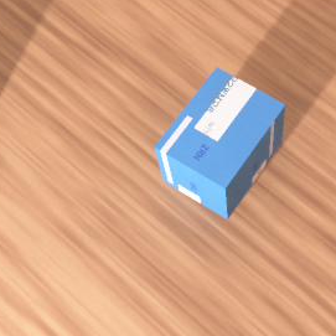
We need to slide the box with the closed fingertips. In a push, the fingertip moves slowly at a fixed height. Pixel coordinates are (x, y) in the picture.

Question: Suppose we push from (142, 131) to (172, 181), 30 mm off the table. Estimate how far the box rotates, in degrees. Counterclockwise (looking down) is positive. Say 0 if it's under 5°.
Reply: 33
